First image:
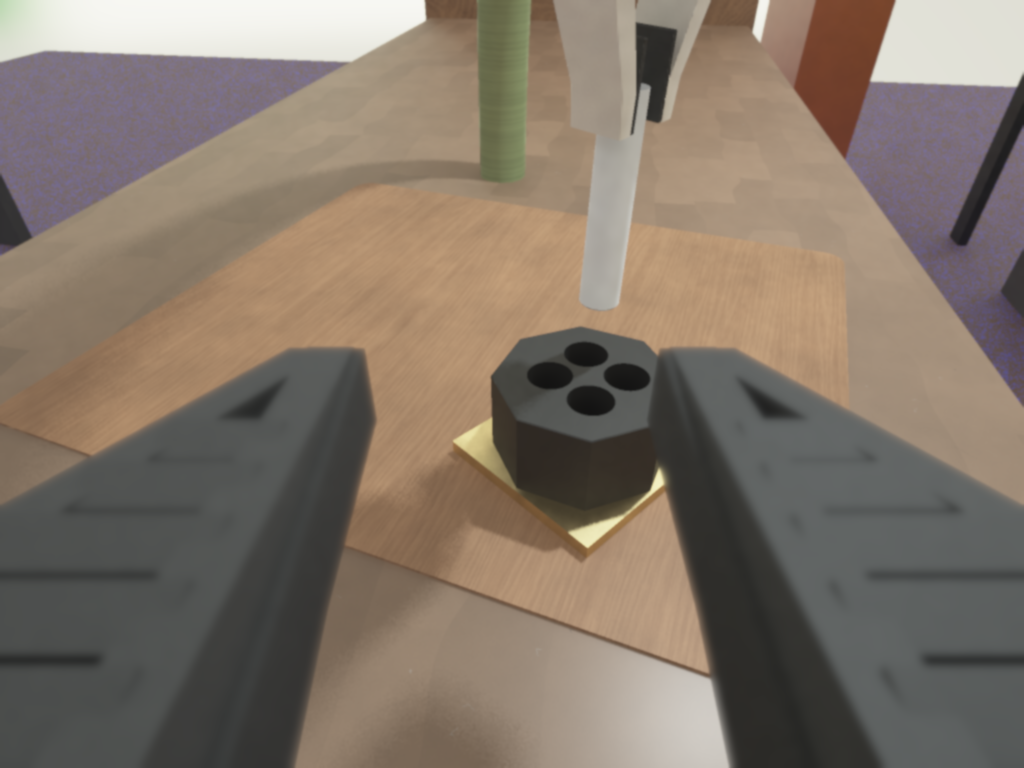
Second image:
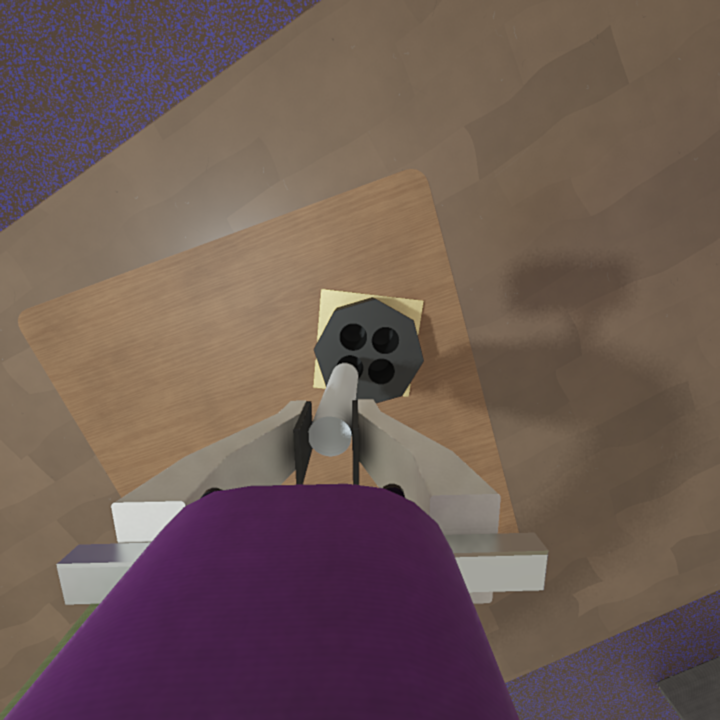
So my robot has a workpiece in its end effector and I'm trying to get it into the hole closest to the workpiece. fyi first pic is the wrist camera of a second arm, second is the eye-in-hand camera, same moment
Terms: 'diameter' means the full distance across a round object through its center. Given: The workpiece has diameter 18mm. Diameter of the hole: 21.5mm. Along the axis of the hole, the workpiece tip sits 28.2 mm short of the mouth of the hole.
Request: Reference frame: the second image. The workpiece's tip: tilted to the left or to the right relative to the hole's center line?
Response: right
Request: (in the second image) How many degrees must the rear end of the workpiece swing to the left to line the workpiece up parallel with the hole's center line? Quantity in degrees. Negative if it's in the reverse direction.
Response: -3
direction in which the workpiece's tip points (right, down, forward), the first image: [-0.03, 0.81, 0.59]
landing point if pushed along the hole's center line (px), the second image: (345, 365)
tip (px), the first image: (598, 302)
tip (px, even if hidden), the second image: (345, 375)
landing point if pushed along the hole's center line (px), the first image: (593, 353)
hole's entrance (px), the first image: (586, 354)
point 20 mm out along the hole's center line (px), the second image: (349, 375)
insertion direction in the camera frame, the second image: [-0.02, -0.23, 0.97]
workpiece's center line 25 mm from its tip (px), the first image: (605, 251)
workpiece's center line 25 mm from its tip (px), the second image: (342, 386)
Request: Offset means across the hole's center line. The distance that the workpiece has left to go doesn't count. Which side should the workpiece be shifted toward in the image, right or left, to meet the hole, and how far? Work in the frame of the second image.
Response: Right, 3 mm
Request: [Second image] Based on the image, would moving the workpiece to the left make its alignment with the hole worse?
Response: Yes
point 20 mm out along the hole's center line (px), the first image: (589, 318)
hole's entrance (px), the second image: (349, 368)
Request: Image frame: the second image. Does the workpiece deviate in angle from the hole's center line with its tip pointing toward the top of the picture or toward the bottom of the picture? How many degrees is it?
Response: 0°
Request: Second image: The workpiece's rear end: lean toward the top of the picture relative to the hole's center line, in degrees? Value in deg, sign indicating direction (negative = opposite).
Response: 0
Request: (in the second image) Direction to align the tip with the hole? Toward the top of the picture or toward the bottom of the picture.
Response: down
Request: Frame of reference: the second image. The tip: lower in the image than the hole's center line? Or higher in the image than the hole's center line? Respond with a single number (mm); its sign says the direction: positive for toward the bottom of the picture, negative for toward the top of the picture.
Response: -2
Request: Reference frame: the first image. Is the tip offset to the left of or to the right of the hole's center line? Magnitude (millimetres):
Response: 4 mm right
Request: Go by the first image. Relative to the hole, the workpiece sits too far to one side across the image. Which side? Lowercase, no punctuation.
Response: right
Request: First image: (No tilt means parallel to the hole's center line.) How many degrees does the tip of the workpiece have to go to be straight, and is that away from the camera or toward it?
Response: 2°, away from the camera
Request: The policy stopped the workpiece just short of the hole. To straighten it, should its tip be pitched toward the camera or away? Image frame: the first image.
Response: Its tip should be pitched away from the camera.
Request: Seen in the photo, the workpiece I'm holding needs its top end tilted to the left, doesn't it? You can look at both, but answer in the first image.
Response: Yes
